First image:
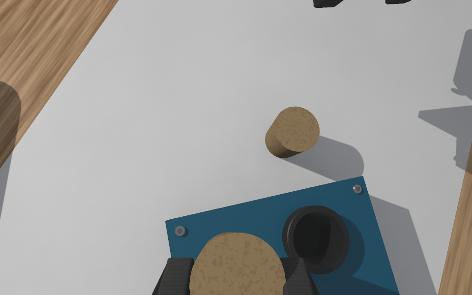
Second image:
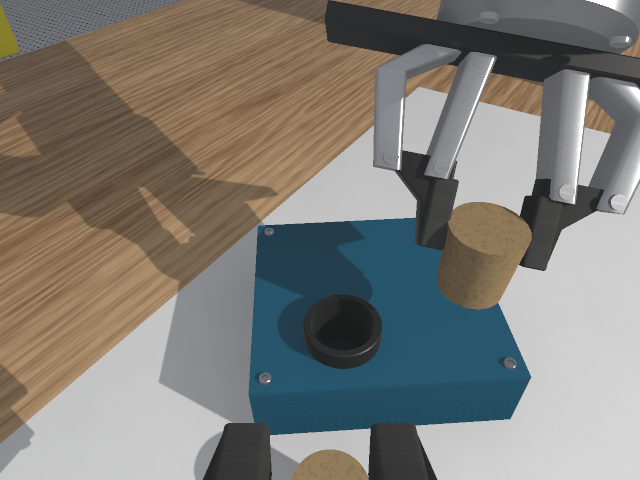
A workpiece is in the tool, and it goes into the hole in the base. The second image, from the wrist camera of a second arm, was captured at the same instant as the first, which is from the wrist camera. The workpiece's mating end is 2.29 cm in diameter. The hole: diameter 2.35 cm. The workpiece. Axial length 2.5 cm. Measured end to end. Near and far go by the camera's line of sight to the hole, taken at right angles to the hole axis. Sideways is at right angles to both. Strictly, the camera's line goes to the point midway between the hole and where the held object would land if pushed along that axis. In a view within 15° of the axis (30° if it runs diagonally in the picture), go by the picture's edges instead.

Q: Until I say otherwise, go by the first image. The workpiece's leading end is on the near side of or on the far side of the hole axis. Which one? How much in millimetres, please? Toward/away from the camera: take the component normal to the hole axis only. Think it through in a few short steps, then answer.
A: The first image: leading end at (230, 265), hole at (319, 239)
The second image: leading end at (469, 284), hole at (342, 323)
Let g be the gap along the axis, d the offset away from the first image's camera, and s the offset downward in the first image
s ≈ 22.1 mm
In the first image it looks -27.1 mm out along the axis: 0.41 g + 0.89 d - 0.18 s = -27.1
In the second image it looks 14.4 mm out along the axis: 0.62 g + 0.39 d + 0.68 s = 14.4
Solving: g = 21.6 mm, d = -35.9 mm
Final answer: near side, 35.9 mm

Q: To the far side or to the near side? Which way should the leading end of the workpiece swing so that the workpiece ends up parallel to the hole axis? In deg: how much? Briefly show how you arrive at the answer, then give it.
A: If it were straight, the workpiece would be seen about 12° from end-on
It's seen about 10° from end-on
Its back end leans 12 - 10 = 2° to the near side, so its leading end points to the far side
Final answer: near side, 2°

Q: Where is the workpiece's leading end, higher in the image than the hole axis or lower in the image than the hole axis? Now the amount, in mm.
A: lower, 22.1 mm

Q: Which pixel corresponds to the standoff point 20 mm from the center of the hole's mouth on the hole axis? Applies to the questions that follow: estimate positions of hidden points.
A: (342, 244)

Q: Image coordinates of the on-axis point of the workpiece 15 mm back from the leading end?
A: (234, 274)

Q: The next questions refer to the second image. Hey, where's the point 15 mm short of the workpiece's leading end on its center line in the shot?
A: (480, 251)

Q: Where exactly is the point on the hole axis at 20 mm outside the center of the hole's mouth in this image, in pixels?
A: (343, 285)

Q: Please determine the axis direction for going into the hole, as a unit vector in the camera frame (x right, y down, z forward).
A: [0.01, 0.75, 0.66]

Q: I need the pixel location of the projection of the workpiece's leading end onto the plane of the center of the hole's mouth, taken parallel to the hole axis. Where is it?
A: (458, 323)

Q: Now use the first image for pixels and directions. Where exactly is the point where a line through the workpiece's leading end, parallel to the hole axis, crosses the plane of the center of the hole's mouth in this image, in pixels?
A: (224, 255)

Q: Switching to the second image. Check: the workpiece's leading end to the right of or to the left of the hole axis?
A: right
